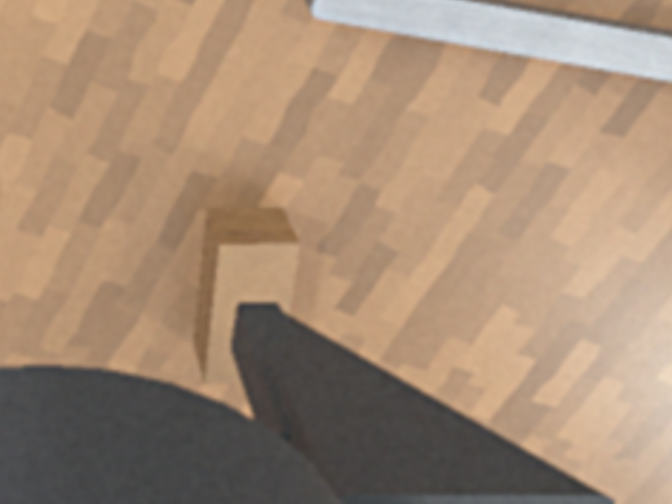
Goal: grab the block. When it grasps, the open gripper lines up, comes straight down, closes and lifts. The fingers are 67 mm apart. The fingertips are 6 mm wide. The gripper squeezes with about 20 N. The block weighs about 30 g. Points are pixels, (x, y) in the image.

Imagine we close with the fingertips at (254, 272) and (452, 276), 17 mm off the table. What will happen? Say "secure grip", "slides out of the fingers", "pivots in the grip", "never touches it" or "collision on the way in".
collision on the way in
